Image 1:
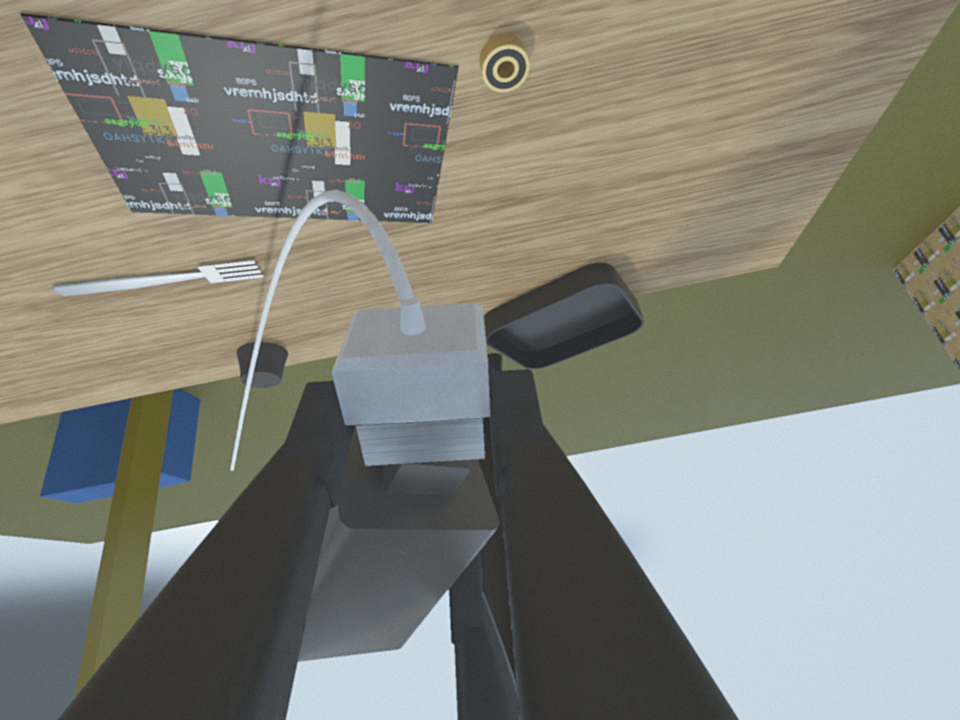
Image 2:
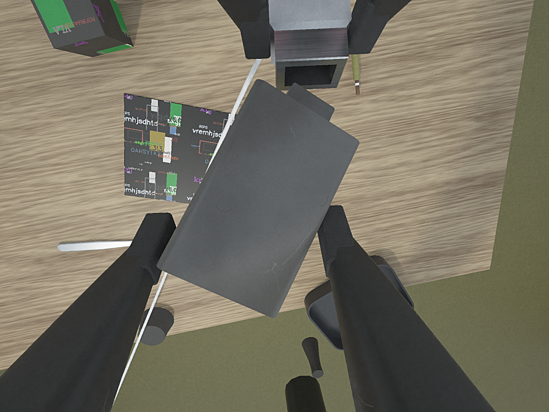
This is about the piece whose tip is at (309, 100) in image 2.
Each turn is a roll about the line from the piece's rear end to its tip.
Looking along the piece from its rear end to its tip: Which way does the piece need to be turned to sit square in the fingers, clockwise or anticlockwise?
Anticlockwise
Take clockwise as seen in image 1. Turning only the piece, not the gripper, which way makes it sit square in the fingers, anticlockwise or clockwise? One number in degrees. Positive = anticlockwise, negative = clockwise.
-15.7
